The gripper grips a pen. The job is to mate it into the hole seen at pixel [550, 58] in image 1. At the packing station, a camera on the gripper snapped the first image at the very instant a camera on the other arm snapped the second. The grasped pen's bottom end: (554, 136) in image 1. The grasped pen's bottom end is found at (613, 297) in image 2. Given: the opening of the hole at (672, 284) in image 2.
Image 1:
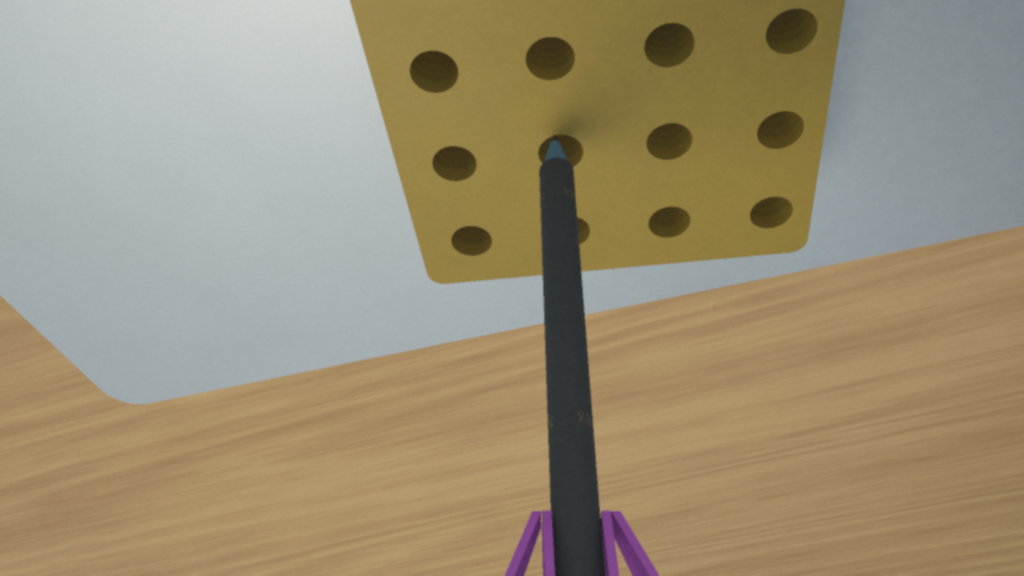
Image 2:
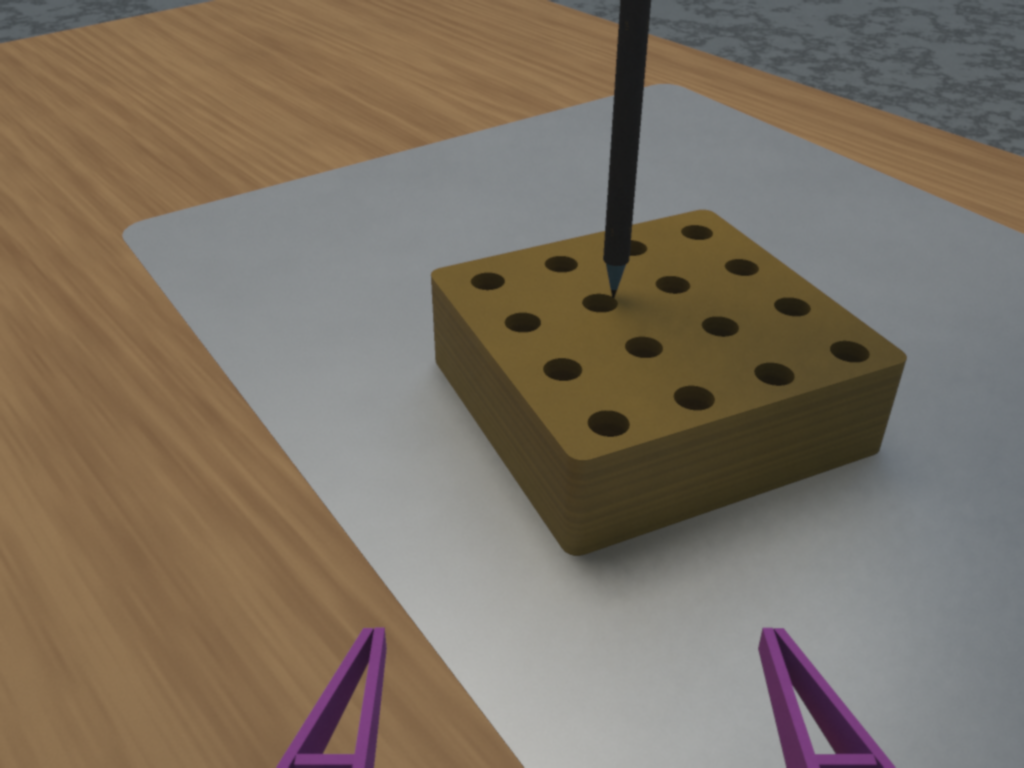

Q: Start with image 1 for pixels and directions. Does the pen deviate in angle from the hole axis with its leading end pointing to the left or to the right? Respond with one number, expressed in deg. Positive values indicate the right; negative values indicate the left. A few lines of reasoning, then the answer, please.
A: Leading end at (554, 136)
50 mm back along its center line: (562, 276)
If it were straight, that would be at (562, 276)
The difference has a component of 0.0 px to the left
At about 4.66 px/mm, that's 0.0 / 4.66 = 0.0 mm
Its tail end leans asin(0.0 / 50) = 0° that way
Answer: 0

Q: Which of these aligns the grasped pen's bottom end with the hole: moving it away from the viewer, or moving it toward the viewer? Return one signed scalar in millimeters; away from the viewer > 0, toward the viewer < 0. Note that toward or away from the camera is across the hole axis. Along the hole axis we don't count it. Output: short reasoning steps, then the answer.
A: Image 1: leading end at (554, 136), hole at (550, 58)
Image 2: leading end at (613, 297), hole at (672, 284)
Let g be the gap along the axis, d the offset away from image 1's camera, and s the offset to the right in image 1
s ≈ 0.0 mm
In image 1 it looks 19.1 mm out along the axis: 0.53 g + 0.85 d = 19.1
In image 2 it looks -6.0 mm out along the axis: 0.86 g - 0.28 d - 0.43 s = -6.0
Solving: g = 0.3 mm, d = 22.3 mm
Answer: -22.3
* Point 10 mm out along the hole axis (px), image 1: (551, 82)
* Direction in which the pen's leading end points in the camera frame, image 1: [0.00, -0.72, 0.69]
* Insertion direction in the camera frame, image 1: [0.00, -0.72, 0.69]
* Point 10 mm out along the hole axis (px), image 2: (675, 258)
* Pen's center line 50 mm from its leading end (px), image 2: (624, 155)
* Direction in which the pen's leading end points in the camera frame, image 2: [0.00, 0.80, 0.60]
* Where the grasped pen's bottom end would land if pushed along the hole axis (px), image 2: (613, 297)
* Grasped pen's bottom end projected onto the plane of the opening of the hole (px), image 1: (554, 135)

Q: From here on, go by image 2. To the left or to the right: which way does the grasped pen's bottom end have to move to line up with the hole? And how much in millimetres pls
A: Right, 19.2 mm
